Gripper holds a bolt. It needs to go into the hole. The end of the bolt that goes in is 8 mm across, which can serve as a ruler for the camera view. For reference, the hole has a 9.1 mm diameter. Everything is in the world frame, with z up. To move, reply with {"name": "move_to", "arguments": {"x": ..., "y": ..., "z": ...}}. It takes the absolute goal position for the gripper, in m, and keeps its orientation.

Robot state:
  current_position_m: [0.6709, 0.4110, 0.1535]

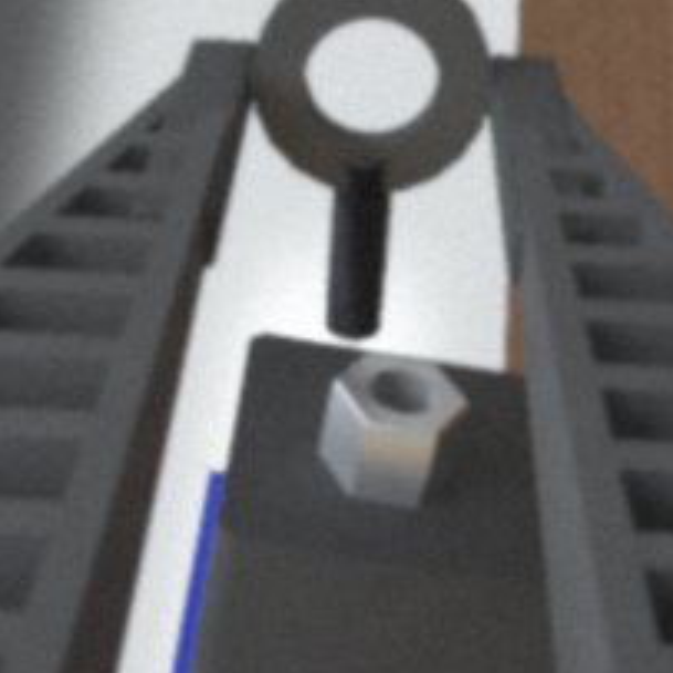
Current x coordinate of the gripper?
0.6709
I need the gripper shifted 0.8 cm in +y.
{"name": "move_to", "arguments": {"x": 0.6709, "y": 0.4190, "z": 0.1535}}
